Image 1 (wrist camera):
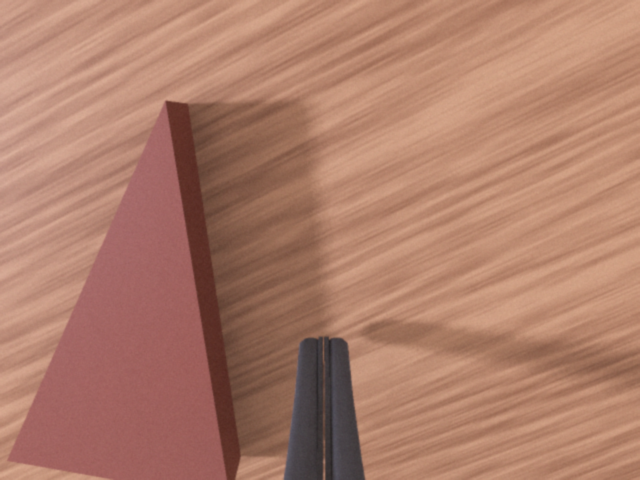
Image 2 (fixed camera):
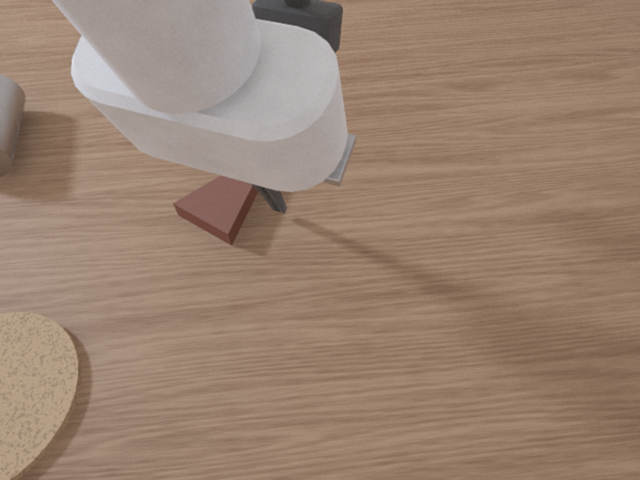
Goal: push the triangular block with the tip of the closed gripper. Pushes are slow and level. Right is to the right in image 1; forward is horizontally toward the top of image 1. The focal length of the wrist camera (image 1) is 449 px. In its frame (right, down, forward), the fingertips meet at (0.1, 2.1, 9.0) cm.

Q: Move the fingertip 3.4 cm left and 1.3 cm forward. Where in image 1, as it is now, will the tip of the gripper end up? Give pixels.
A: (147, 281)

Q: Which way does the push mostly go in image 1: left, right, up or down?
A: left

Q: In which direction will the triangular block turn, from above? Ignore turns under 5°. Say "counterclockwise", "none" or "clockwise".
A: counterclockwise

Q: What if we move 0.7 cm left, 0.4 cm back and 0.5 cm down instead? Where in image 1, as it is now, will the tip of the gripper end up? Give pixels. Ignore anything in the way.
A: (288, 350)

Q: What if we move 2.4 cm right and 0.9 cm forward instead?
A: (446, 303)
